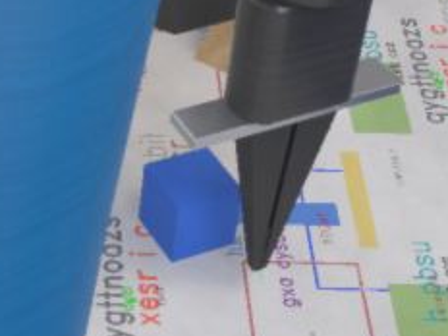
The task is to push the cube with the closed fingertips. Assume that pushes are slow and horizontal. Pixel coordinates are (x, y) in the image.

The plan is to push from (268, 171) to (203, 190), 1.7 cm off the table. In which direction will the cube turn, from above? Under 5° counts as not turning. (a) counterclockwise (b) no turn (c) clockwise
a
